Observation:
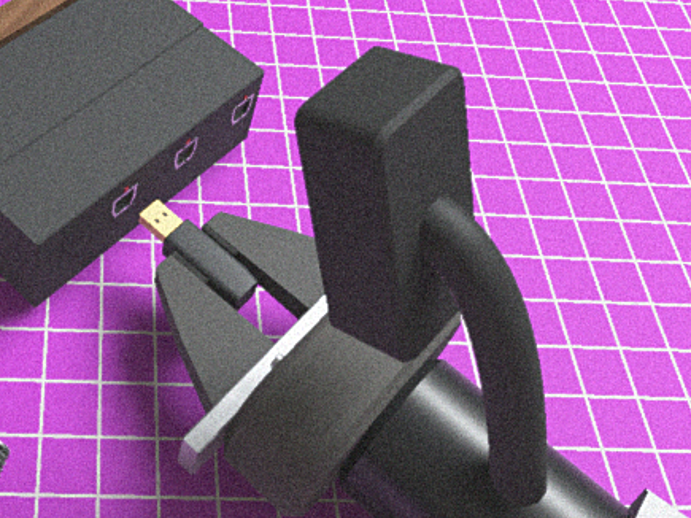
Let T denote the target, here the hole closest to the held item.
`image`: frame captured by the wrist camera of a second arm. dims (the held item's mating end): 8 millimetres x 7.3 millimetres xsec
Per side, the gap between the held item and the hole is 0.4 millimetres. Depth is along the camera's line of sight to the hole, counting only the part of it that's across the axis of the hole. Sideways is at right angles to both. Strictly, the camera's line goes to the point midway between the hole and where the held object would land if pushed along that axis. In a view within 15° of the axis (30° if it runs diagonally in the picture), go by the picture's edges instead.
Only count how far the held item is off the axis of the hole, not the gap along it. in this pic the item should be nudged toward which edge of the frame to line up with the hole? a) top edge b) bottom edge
b

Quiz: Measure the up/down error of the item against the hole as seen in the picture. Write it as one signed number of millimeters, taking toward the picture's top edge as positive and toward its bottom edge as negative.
+2.3 mm

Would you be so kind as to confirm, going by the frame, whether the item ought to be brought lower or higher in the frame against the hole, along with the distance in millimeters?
Lower, 2.3 mm
